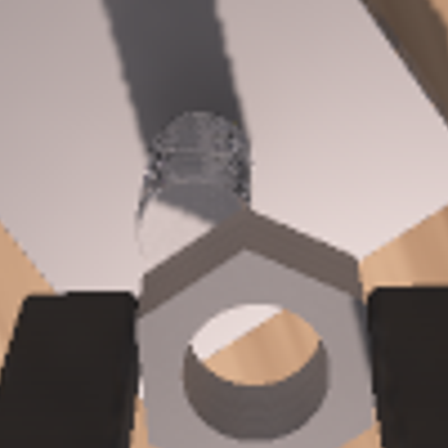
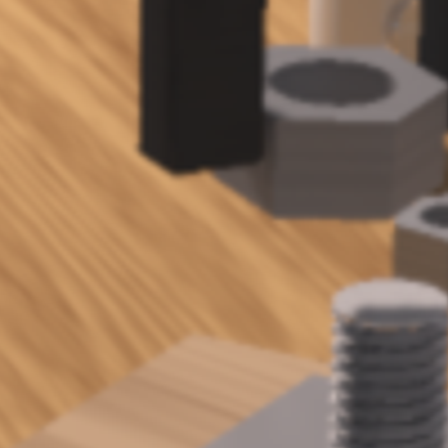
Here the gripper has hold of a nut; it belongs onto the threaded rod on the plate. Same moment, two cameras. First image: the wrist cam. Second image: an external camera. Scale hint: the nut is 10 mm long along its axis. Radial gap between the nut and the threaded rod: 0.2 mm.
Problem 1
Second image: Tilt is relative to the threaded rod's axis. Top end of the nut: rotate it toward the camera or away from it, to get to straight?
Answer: Away
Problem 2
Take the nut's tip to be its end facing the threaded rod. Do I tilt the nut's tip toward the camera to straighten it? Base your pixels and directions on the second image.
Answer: Yes.
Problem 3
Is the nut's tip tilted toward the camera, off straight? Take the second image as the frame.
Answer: No.
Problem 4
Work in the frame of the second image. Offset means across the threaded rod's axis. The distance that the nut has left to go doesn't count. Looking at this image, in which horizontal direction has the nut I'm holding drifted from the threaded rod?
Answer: To the left.
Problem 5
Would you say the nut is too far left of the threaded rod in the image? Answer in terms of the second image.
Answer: Yes
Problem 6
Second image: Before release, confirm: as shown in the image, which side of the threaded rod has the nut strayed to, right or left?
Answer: Left
